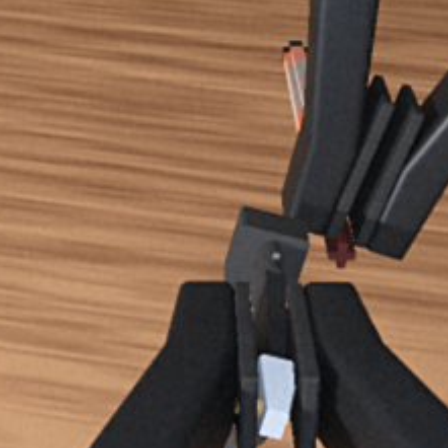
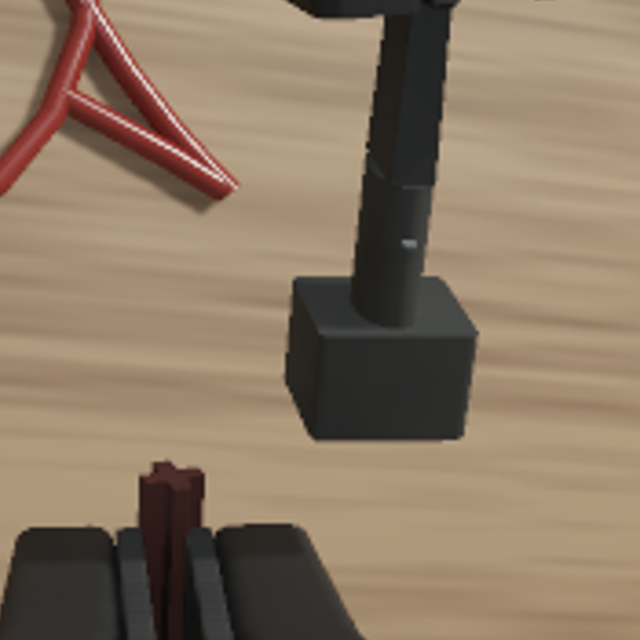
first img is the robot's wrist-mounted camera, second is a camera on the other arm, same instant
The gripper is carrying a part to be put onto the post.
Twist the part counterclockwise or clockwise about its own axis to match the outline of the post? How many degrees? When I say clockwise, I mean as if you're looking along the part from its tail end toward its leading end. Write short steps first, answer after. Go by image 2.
Across its leading end, its midline runs from (295, 409) to (446, 408)
Matched to the post, that would run from (301, 417) to (439, 400)
So it's rolled about 14° clockwise
Answer: counterclockwise, 14°
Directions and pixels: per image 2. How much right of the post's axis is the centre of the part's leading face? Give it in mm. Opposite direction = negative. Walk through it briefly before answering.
Leading end at (371, 409), post at (172, 475)
Gap along the axis ≈ 6.7 mm
Pushed straight on, it lands at (364, 478)
Its miss has a component of 191.4 px right
Scale that way ≈ 11.58 px/mm
Offset = 191.4 / 11.58 = 16.5 mm
Answer: 16.5
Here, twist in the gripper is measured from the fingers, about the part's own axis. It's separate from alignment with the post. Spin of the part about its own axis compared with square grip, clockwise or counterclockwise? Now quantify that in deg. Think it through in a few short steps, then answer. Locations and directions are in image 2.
Across its leading end, its midline runs from (295, 409) to (446, 408)
Square in the fingers, that would run from (301, 417) to (439, 400)
So it's rolled about 14° clockwise
Answer: clockwise, 14°
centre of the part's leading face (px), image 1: (265, 243)
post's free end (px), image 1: (342, 256)
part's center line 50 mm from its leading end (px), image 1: (272, 379)
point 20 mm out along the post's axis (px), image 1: (353, 302)
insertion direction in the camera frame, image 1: [0.00, -0.45, 0.89]
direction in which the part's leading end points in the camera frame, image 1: [0.02, -0.45, 0.89]
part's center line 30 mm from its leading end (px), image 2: (412, 63)
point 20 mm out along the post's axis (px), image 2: (183, 260)
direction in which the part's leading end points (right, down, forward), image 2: [-0.03, 0.87, 0.49]
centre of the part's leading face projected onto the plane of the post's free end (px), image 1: (264, 229)
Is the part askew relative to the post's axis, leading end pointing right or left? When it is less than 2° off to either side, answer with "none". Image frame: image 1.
none
